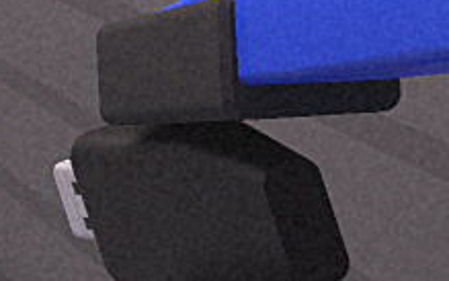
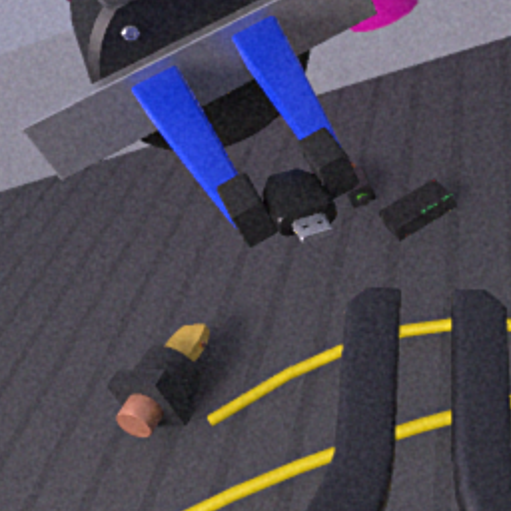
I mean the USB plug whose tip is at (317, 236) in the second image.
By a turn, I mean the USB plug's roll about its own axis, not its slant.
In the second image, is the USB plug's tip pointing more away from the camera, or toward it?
toward

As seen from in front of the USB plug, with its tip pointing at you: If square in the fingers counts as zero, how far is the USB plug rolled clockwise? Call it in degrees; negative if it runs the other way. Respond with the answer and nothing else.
16
